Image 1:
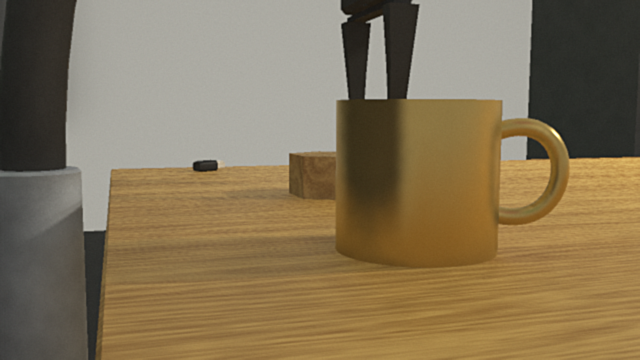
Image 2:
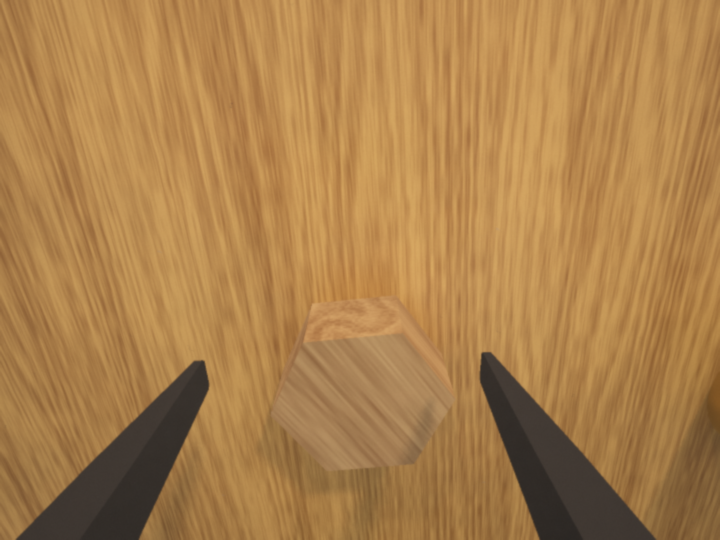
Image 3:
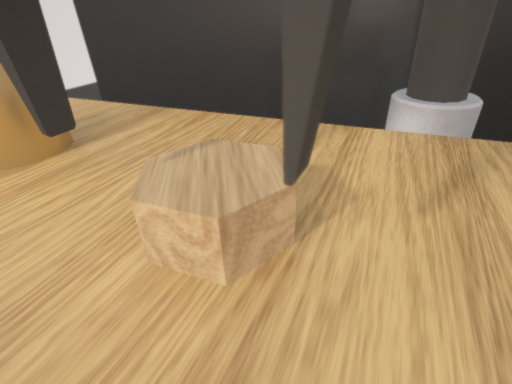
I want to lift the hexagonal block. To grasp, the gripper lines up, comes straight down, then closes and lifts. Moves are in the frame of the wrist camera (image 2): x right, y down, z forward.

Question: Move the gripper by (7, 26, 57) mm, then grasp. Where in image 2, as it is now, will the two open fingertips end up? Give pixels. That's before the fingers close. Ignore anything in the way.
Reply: (260, 397) and (461, 391)

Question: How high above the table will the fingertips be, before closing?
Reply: 23 mm

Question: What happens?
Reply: It's held firmly, and lifts cleanly.
